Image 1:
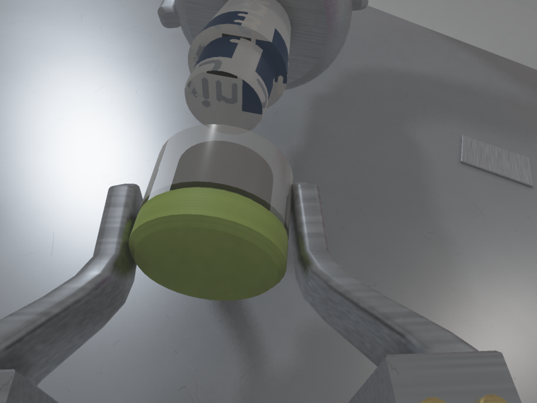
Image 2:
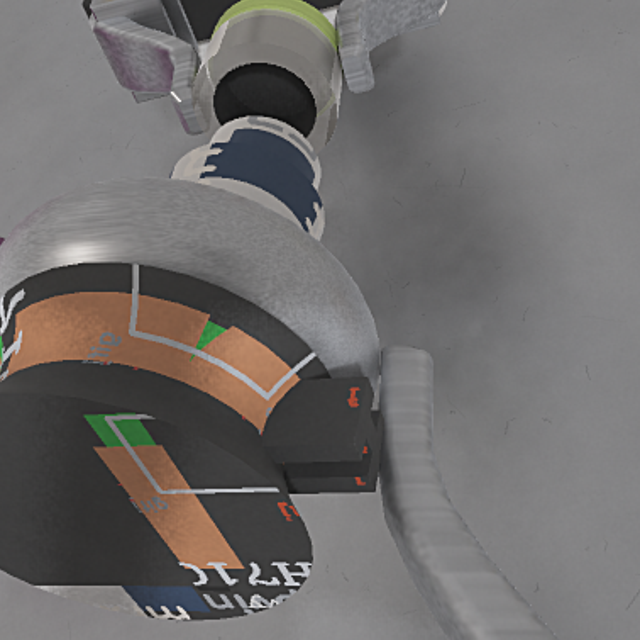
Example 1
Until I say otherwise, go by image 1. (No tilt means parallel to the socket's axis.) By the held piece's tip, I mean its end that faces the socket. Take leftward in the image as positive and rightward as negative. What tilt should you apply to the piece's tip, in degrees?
-6°
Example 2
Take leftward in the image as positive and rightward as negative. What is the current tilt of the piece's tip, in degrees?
6°
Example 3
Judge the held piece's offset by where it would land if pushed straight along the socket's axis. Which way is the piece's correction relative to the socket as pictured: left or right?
Right
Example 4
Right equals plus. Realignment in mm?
4.2 mm
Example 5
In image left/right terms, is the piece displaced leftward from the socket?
Yes
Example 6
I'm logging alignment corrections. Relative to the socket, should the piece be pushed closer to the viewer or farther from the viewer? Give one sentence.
It should be pushed farther from the viewer.
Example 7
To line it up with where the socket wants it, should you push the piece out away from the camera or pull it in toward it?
Push out
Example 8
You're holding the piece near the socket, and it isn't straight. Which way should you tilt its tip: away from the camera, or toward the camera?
toward
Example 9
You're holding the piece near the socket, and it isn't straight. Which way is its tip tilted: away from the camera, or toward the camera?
away
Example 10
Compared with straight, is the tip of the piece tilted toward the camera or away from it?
The tip is tilted 2° away from the camera.
